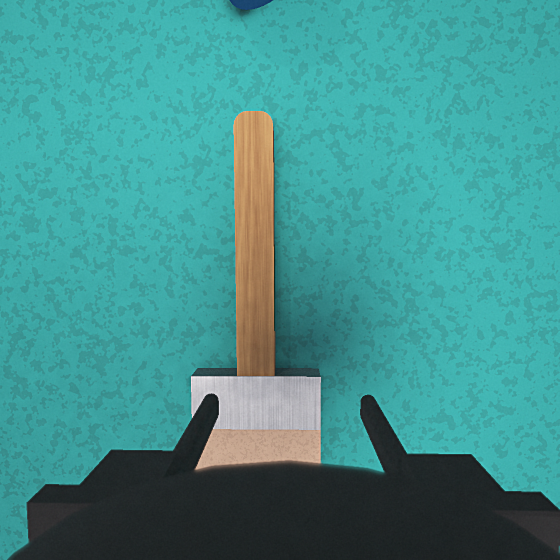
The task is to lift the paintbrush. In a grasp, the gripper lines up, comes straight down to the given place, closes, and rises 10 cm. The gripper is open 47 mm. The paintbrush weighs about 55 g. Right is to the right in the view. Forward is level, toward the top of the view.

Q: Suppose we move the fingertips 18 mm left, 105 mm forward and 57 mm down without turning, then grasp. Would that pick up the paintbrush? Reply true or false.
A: true

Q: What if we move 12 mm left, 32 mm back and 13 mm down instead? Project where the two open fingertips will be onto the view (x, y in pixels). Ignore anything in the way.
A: (193, 475) and (319, 477)

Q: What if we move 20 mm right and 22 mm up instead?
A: (277, 440) and (450, 442)
